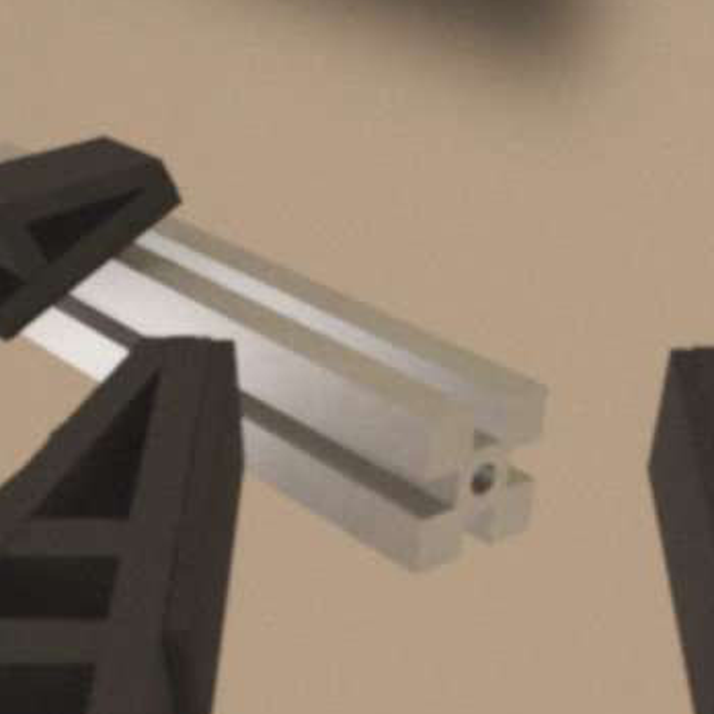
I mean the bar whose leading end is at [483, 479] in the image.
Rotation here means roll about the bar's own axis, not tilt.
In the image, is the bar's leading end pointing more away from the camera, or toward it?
toward
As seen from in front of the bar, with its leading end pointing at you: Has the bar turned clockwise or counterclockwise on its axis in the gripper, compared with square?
clockwise
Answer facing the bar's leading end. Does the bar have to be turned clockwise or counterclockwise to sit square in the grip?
counterclockwise
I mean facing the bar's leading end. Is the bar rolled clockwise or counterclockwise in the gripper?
clockwise
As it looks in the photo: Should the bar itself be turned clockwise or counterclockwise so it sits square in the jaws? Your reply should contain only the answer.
counterclockwise
